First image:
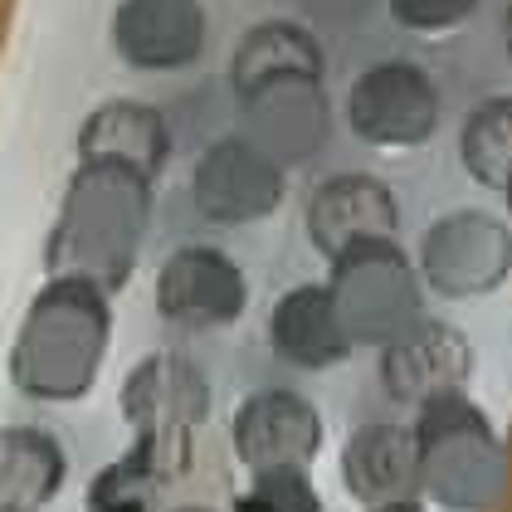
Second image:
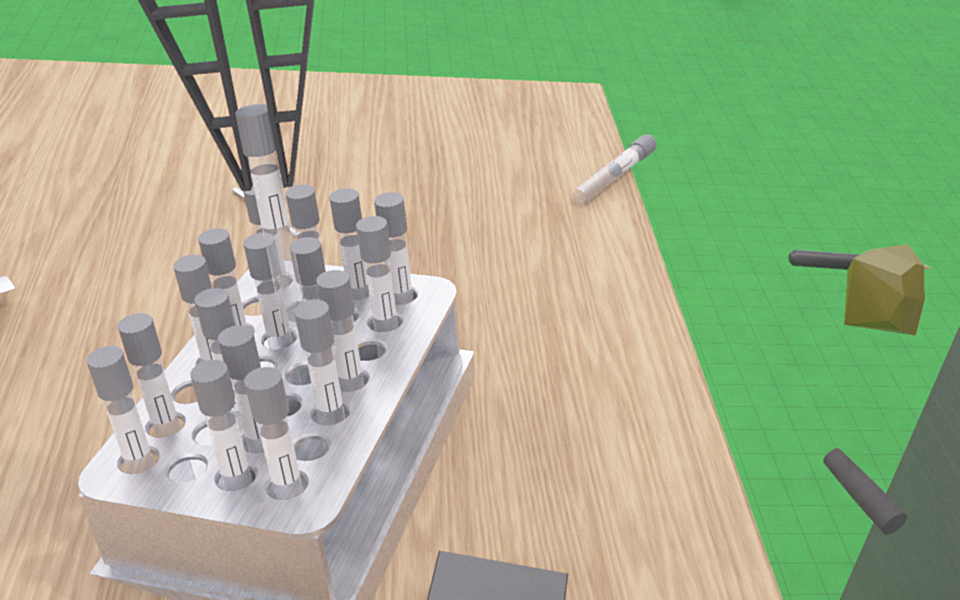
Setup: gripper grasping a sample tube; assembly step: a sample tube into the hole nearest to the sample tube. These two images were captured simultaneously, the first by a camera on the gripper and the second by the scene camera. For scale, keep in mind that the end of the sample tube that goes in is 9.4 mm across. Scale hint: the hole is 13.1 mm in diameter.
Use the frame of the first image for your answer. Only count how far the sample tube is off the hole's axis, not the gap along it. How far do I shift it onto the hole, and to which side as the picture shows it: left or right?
0.9 mm to the right
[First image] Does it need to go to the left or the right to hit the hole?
right
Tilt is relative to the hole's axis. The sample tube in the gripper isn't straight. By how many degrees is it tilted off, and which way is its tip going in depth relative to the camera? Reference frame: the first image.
4°, tip toward the camera
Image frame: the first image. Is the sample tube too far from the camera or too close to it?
Too close to the camera, by 1.4 mm.
